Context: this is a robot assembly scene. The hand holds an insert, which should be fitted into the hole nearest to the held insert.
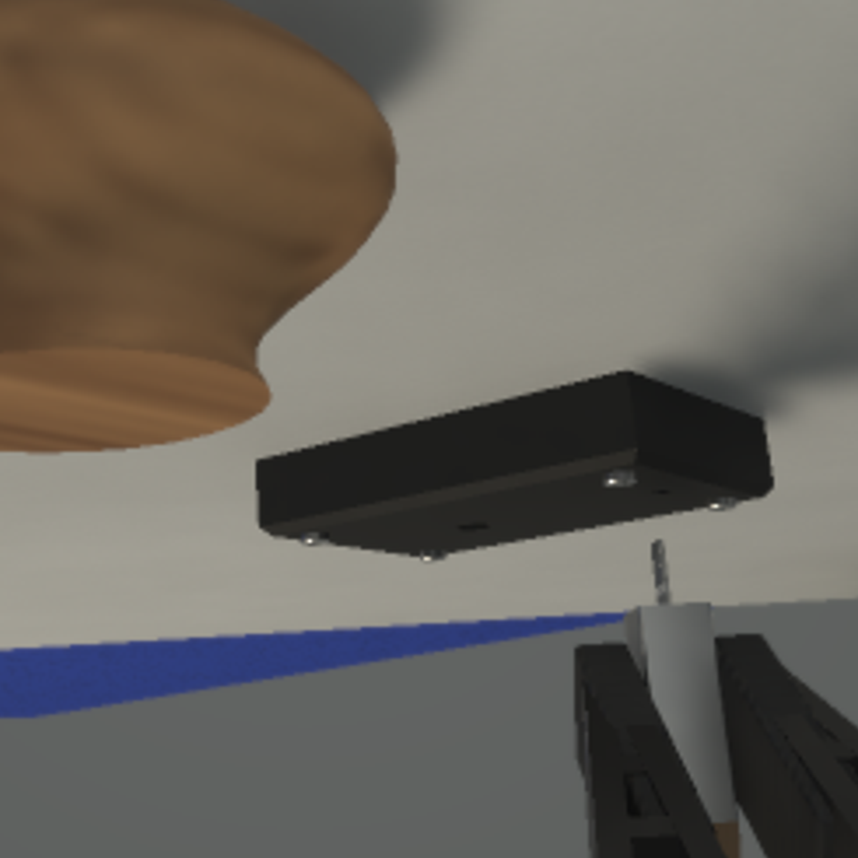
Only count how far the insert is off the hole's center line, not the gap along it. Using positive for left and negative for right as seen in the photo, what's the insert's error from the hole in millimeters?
+1.3 mm

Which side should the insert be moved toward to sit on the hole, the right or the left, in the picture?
right

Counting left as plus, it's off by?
1.3 mm
